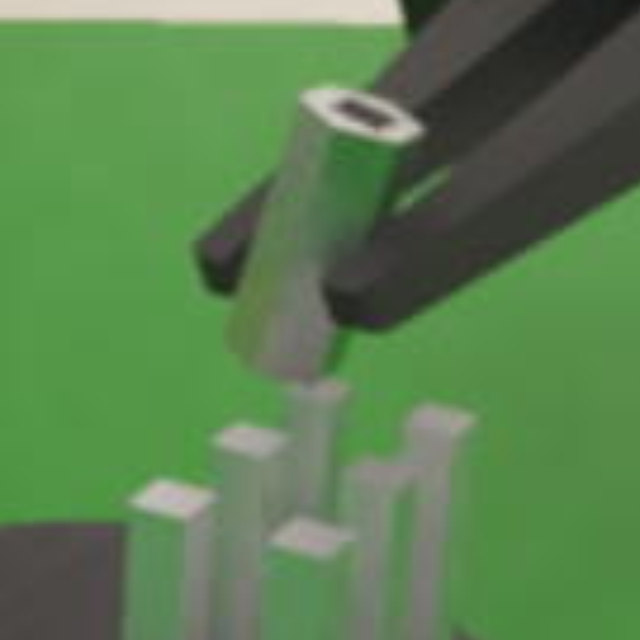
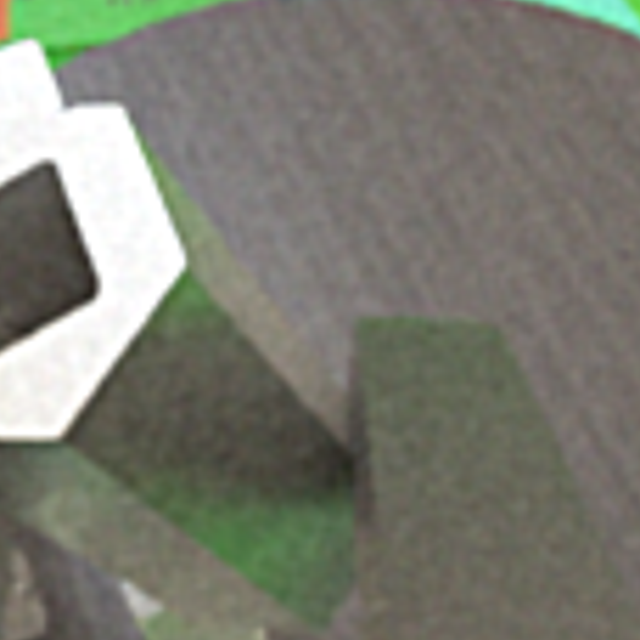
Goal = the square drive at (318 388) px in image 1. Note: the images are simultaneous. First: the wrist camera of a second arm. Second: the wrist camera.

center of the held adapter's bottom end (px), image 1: [280, 355]
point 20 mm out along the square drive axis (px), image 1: [331, 222]
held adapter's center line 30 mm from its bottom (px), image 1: [359, 123]
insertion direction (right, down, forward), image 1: [-0.07, 0.95, 0.30]
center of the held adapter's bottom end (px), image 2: [270, 506]
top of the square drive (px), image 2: [171, 542]
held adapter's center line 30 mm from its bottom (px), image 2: [15, 277]
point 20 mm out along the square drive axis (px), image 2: [106, 372]
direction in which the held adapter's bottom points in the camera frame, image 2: [0.37, 0.51, 0.78]
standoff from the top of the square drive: 2.4 mm
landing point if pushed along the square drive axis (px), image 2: [274, 523]
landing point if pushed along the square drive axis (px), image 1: [279, 374]
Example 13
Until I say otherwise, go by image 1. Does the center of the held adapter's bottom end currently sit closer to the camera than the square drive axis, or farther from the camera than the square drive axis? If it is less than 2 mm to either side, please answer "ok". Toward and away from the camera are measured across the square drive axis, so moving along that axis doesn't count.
farther
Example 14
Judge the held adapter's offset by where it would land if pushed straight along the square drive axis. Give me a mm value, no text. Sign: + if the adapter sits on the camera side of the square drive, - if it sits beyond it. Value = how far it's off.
-3.4
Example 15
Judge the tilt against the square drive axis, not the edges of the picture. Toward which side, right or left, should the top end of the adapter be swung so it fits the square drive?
left
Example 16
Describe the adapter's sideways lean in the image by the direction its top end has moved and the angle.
Right, 13°
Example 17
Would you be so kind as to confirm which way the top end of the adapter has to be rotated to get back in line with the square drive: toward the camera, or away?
Away
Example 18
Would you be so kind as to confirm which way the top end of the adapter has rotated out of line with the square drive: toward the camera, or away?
Toward
